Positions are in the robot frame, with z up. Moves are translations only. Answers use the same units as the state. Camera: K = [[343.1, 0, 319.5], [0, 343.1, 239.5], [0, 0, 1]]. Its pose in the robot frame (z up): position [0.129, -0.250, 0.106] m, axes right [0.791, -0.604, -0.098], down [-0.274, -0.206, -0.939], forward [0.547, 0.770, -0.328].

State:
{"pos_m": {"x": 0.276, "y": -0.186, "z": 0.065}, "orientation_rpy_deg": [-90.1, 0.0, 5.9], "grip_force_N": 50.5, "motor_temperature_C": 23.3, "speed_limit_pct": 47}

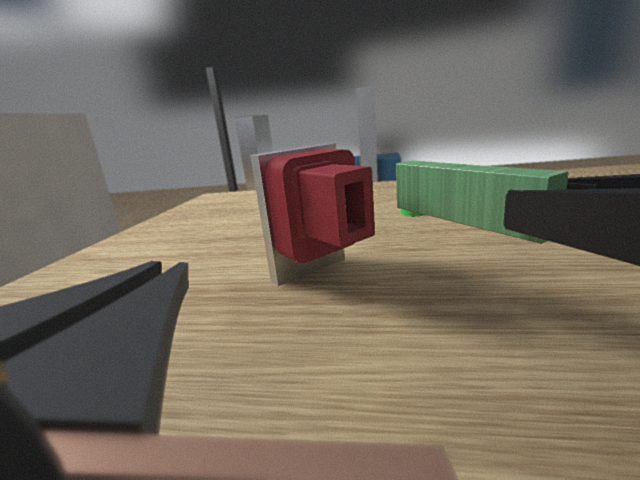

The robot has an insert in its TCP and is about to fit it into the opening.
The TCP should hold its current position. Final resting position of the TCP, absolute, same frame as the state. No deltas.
{"x": 0.276, "y": -0.186, "z": 0.065}
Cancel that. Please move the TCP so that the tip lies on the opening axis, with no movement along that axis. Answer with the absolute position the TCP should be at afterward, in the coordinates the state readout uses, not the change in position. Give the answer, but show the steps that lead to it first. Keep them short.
Now at {"x": 0.276, "y": -0.186, "z": 0.065}
Move by {"x": -0.036, "y": 0.000, "z": -0.006}
x: 0.276 - 0.036 = 0.240
y: -0.186 + 0.000 = -0.186
z: 0.065 - 0.006 = 0.059
So: {"x": 0.240, "y": -0.186, "z": 0.059}
